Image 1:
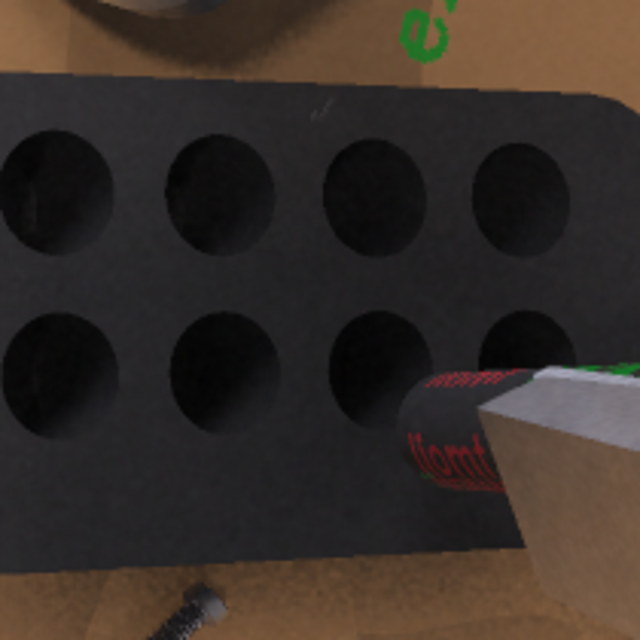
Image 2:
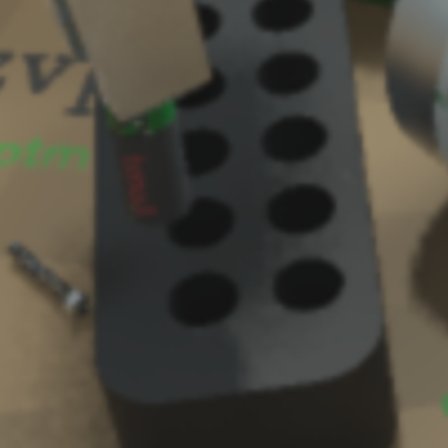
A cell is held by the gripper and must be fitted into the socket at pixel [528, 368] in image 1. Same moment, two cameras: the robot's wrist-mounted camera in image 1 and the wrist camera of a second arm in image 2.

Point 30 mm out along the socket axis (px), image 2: [170, 163]
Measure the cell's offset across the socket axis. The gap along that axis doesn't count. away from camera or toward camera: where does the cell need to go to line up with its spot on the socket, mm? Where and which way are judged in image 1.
away from camera, 14.3 mm
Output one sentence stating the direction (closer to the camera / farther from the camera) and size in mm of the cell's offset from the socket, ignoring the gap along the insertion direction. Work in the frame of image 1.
The cell is 14.3 mm closer to the camera.
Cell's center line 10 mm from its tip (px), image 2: [149, 157]
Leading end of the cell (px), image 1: [447, 430]
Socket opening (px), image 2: [203, 299]
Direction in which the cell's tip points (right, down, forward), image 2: [0.08, 0.77, 0.63]
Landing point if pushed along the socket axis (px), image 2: [166, 236]
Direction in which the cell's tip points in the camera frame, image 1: [-0.20, 0.11, 0.97]
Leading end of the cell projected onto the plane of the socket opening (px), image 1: [401, 427]
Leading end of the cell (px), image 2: [159, 206]
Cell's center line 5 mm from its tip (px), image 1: [476, 430]
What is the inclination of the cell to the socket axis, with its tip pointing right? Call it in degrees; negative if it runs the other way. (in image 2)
-3
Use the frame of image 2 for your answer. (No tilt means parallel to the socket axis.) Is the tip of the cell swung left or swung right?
It's swung left.
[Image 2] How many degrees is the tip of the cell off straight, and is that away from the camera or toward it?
5°, toward the camera
